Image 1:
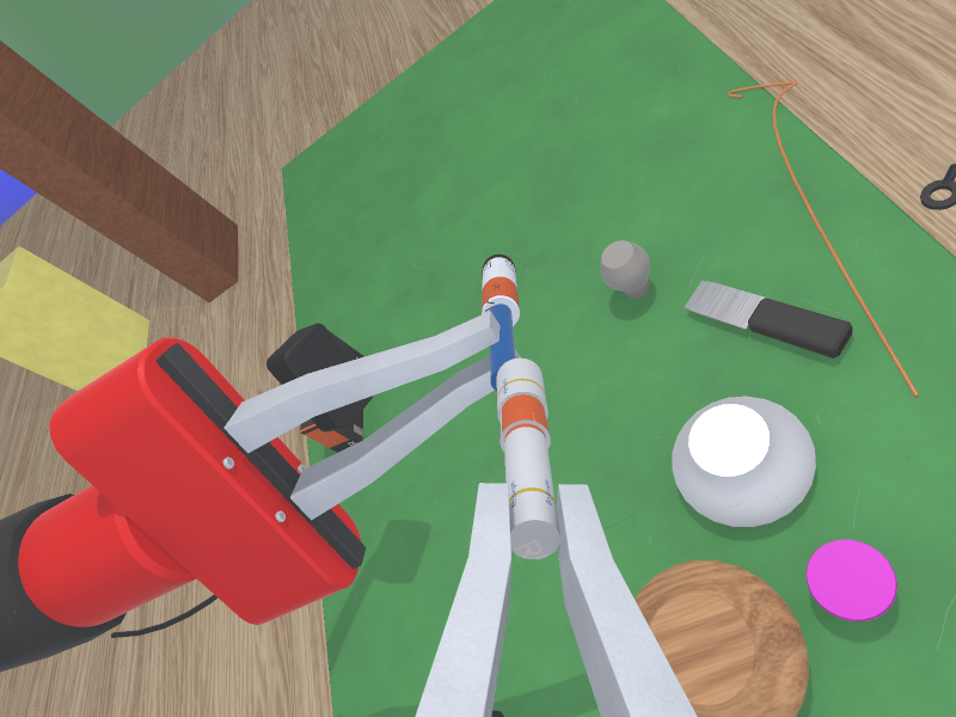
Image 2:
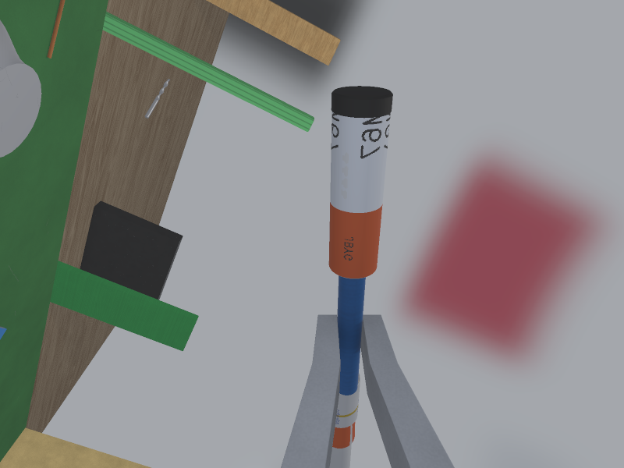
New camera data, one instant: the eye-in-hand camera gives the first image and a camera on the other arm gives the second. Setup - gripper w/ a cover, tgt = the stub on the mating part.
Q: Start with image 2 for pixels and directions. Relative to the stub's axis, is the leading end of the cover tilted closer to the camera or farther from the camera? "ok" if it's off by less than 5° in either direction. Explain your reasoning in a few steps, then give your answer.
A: Leading end at (341, 376)
50 mm back along its center line: (338, 446)
If it were straight, that would be at (338, 446)
The difference has a component of 0.0 px closer to the camera
At about 1.85 px/mm, that's 0.0 / 1.85 = 0.0 mm
Its rear end leans asin(0.0 / 50) = 0° that way
Answer: ok

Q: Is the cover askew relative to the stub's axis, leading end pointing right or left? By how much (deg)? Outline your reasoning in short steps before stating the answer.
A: Leading end at (341, 376)
50 mm back along its center line: (338, 446)
If it were straight, that would be at (338, 446)
The difference has a component of 0.0 px right
At about 2.01 px/mm, that's 0.0 / 2.01 = 0.0 mm
Its rear end leans asin(0.0 / 50) = 0° that way
Answer: 0°

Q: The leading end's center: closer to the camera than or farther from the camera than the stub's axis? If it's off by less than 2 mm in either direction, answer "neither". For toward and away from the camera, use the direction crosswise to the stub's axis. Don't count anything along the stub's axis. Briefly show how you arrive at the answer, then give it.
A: Image 2: leading end at (341, 376), stub at (346, 386)
Image 1: leading end at (519, 378), stub at (503, 381)
Let g be the gap along the axis, d the offset away from image 2's camera, and s the offset to the right in image 2
s ≈ -2.1 mm
In image 2 it looks -3.7 mm out along the axis: 0.65 g - 0.76 d - 0.01 s = -3.7
In image 1 it looks 5.6 mm across the axis (right is positive): 0.83 d - 0.56 s = 5.6
Solving: g = 0.5 mm, d = 5.3 mm
Answer: Farther

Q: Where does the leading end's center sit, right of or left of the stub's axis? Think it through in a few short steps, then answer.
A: Leading end at (341, 376), stub at (346, 386)
Gap along the axis ≈ 0.5 mm
Pushed straight on, it lands at (341, 376)
Its miss has a component of 4.9 px left
Scale that way ≈ 2.31 px/mm
Offset = 4.9 / 2.31 = 2.1 mm
Answer: Left
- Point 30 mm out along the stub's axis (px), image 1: (506, 426)
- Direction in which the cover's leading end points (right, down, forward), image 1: [0.01, -0.47, 0.88]
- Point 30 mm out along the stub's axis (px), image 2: (343, 430)
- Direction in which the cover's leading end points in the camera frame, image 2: [0.00, -0.86, -0.50]
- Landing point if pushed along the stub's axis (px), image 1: (519, 377)

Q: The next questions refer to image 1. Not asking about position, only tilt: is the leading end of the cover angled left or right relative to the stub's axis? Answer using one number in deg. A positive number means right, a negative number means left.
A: 0

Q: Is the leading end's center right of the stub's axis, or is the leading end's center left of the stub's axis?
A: Right

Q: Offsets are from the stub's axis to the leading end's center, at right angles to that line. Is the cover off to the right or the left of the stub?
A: It's off to the right.
